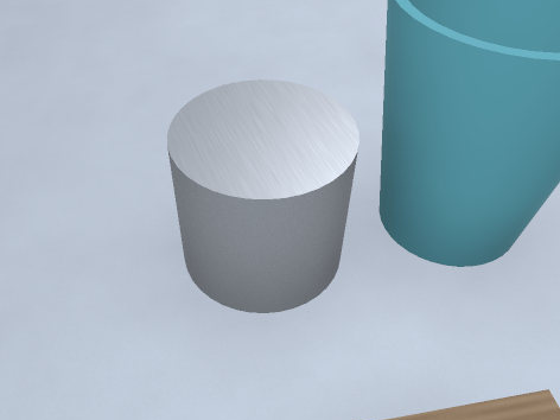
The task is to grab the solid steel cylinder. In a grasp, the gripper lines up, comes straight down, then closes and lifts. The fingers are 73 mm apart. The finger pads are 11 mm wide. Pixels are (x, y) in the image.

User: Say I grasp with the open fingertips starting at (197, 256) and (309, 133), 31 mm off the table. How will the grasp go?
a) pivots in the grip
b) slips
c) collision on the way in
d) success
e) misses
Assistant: d
